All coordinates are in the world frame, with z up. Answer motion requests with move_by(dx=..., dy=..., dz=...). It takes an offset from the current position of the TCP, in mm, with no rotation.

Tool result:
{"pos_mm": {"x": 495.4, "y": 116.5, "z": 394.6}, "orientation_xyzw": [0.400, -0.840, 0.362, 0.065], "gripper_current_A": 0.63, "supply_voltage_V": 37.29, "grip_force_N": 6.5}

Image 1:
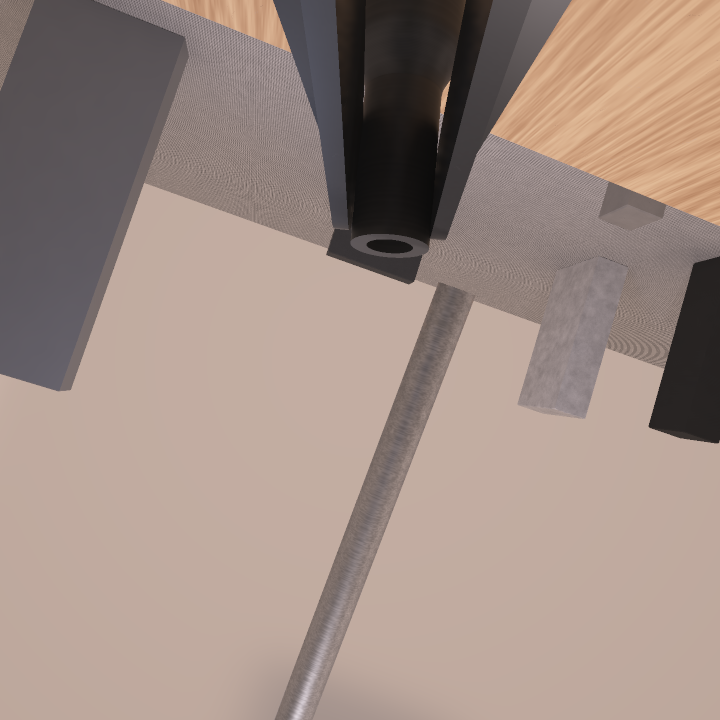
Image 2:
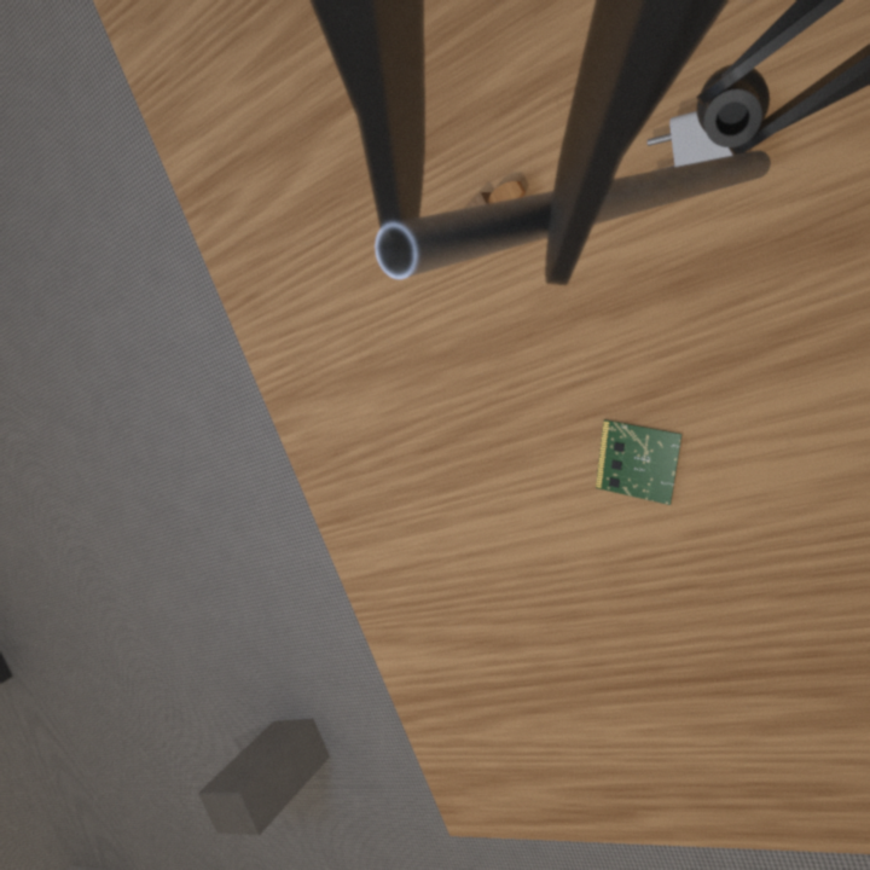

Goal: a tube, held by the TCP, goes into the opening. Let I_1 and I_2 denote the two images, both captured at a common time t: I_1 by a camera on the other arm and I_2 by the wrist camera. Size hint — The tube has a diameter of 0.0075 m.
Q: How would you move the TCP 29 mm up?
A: move_by(dx=0.0, dy=0.0, dz=29.0)
